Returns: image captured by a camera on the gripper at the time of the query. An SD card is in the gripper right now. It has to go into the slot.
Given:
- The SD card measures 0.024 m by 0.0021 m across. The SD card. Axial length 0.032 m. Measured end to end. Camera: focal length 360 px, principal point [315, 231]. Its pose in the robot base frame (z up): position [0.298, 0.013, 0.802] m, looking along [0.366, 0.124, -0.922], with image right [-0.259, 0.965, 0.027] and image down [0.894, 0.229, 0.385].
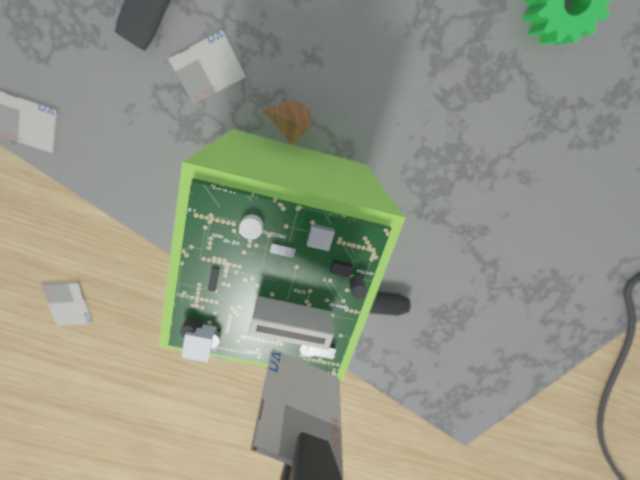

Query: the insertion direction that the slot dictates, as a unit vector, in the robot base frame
[0.00, 0.00, -1.00]
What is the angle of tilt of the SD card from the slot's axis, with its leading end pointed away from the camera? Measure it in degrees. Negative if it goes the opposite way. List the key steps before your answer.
Leading end at [305, 365]
20 mm back along its center line: [301, 420]
If it were straight, that would be at [305, 419]
The difference has a component of 1.3 px away from the camera
At about 2.7 px/mm, that's 1.3 / 2.7 = 0.5 mm
Its back end leans asin(0.5 / 20) = 1° that way, so its leading end points towards the camera
So: -1
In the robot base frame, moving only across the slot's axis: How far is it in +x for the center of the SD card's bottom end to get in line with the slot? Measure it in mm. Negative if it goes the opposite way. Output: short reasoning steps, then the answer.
Move right ≈ -5.0 mm, along [-0.22, 0.98, 0.00]
Move away from the camera ≈ -1.0 mm, along [0.98, 0.22, 0.00]
x: -5.0 × -0.22 + -1.0 × 0.98 = 0.1 mm
So: 0.1
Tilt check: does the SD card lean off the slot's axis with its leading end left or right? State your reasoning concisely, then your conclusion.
Leading end at [305, 365]
20 mm back along its center line: [301, 420]
If it were straight, that would be at [305, 419]
The difference has a component of 4.2 px left
At about 3.74 px/mm, that's 4.2 / 3.74 = 1.1 mm
Its back end leans asin(1.1 / 20) = 3° that way, so its leading end points right
So: right
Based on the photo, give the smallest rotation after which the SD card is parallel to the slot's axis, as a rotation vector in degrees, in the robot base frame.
[-3, -2, 0]
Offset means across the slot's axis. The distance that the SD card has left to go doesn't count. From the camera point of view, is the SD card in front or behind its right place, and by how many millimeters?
Behind, 1.0 mm
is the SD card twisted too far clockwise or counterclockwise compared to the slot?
clockwise
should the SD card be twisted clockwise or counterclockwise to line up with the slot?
counterclockwise
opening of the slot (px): [291, 335]
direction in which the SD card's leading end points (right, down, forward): [0.03, -0.41, 0.91]
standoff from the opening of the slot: 13.4 mm
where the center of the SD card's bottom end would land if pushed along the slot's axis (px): [305, 337]
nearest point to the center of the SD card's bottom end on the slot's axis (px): [289, 362]
